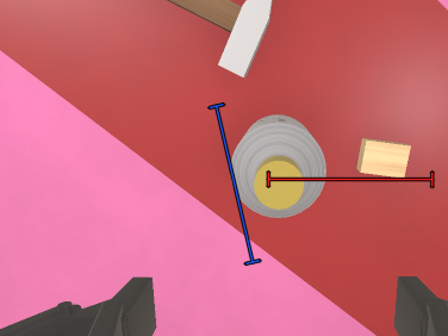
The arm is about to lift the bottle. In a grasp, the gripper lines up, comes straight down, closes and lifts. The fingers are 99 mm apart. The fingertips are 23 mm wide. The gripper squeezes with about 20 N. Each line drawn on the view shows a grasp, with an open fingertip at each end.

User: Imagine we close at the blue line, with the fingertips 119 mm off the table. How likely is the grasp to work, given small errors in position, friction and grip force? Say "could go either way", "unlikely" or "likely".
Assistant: unlikely
